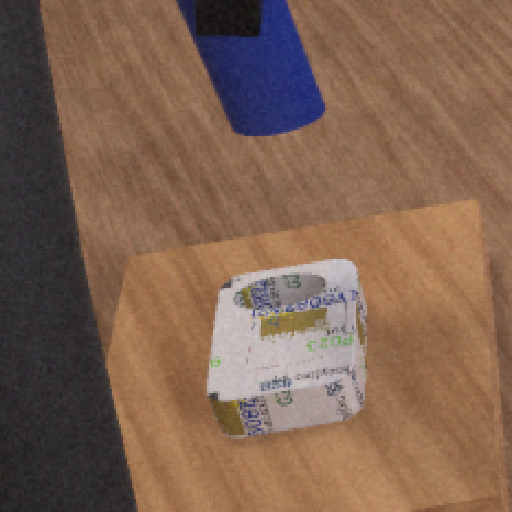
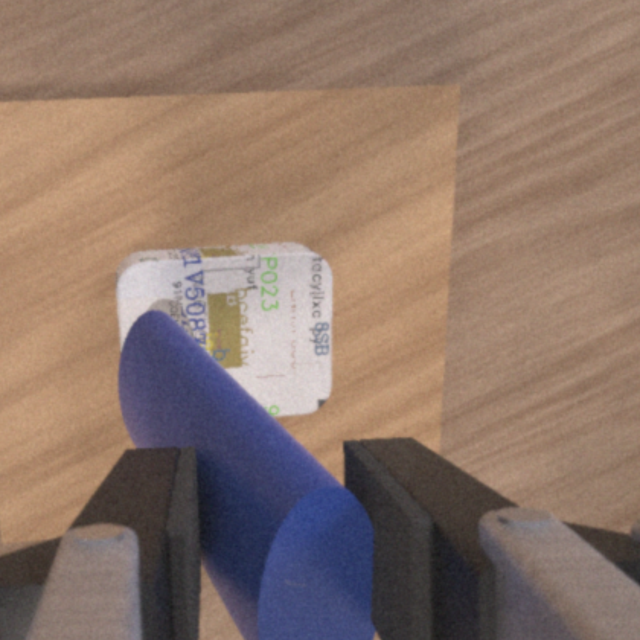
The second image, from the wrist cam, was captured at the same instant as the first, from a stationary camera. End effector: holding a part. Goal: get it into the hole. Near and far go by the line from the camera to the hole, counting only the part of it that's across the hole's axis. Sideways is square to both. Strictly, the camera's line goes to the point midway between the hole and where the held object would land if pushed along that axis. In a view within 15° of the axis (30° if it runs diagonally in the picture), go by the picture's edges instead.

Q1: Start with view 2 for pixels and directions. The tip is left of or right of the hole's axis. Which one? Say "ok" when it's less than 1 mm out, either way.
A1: Left
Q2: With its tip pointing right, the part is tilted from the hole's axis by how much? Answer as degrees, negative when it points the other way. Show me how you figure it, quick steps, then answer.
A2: Tip at (157, 386)
50 mm back along its center line: (232, 489)
If it were straight, that would be at (178, 485)
The difference has a component of 51.3 px right
At about 6.06 px/mm, that's 51.3 / 6.06 = 8.5 mm
Its tail end leans asin(8.5 / 50) = 10° that way, so its tip points left
Final answer: -10
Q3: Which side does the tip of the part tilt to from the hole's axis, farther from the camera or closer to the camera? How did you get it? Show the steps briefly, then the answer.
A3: Tip at (157, 386)
50 mm back along its center line: (232, 489)
If it were straight, that would be at (178, 485)
The difference has a component of 20.3 px farther from the camera
At about 5.44 px/mm, that's 20.3 / 5.44 = 3.7 mm
Its tail end leans asin(3.7 / 50) = 4° that way, so its tip points closer to the camera
Final answer: Closer
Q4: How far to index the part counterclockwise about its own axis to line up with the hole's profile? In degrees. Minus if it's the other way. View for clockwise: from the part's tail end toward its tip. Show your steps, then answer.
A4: Across its tip, its midline runs from (118, 392) to (194, 381)
Matched to the hole, that would run from (118, 392) to (194, 381)
So it's rolled about 0°
Final answer: 0
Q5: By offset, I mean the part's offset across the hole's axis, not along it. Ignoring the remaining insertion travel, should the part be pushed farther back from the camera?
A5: Yes.
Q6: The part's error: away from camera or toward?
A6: Toward the camera.
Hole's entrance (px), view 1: (279, 291)
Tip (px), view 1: (278, 117)
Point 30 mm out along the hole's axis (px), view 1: (262, 233)
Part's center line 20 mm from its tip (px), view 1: (263, 80)
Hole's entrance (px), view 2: (167, 354)
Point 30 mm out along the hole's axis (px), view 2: (175, 384)
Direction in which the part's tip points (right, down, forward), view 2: [-0.31, -0.33, 0.89]
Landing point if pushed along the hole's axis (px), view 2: (139, 307)
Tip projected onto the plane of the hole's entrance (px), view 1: (321, 271)
